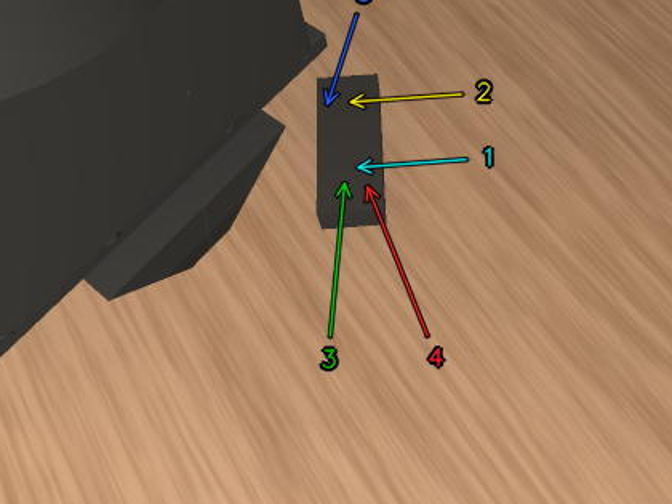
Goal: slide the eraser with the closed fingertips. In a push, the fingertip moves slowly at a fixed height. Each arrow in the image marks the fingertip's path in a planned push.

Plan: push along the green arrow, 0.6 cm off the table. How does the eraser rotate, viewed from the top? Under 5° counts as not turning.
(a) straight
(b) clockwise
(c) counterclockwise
a
